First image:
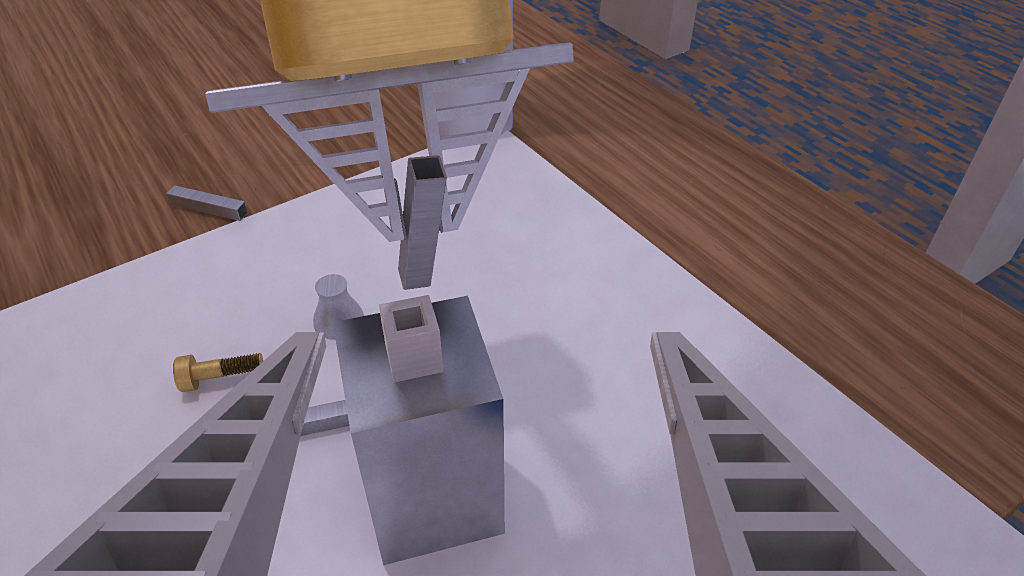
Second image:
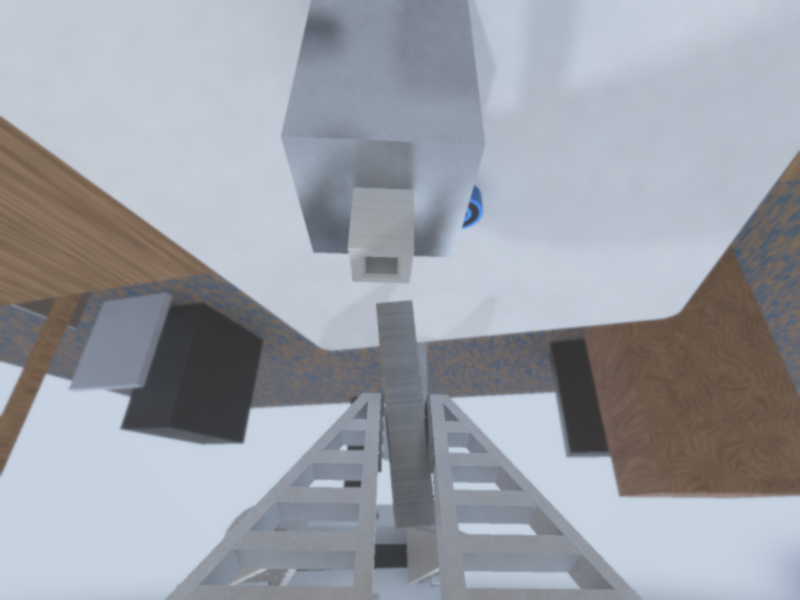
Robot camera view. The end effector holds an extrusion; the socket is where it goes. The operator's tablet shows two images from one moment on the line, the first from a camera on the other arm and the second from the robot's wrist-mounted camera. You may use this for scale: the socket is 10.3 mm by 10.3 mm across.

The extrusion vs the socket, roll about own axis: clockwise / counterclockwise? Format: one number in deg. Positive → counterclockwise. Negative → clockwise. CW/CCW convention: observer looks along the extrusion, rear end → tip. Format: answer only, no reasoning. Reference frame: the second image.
2
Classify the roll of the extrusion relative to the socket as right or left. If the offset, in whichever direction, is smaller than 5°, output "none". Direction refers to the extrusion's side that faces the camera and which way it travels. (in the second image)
none
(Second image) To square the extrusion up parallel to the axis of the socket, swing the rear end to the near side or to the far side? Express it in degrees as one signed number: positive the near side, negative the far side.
12
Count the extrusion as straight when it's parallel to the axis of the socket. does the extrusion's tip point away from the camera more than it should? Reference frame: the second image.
no
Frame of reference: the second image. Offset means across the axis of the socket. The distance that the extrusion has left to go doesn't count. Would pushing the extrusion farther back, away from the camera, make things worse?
No
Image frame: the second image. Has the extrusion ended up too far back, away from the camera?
No
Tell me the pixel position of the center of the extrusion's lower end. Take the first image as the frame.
(414, 276)
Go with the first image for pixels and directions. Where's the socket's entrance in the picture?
(408, 316)
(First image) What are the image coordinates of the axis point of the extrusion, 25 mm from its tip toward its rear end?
(419, 231)
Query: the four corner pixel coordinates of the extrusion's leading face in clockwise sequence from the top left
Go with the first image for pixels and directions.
(397, 267), (425, 264), (431, 286), (403, 290)
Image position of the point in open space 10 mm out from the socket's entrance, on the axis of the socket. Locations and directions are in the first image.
(405, 297)
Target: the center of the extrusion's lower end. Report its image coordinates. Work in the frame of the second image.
(394, 306)
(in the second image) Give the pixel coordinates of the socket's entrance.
(381, 267)
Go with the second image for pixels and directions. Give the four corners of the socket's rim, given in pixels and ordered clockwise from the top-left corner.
(363, 258), (398, 259), (397, 277), (365, 275)
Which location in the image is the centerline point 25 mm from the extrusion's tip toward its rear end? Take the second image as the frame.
(402, 396)
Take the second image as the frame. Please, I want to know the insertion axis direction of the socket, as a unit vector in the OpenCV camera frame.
[0.02, -0.89, 0.46]
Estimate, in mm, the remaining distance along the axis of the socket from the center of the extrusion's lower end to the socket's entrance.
15.1 mm
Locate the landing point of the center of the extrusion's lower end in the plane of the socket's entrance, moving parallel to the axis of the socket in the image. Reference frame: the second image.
(395, 261)
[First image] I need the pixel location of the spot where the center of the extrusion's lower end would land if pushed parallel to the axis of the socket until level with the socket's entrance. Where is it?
(417, 306)
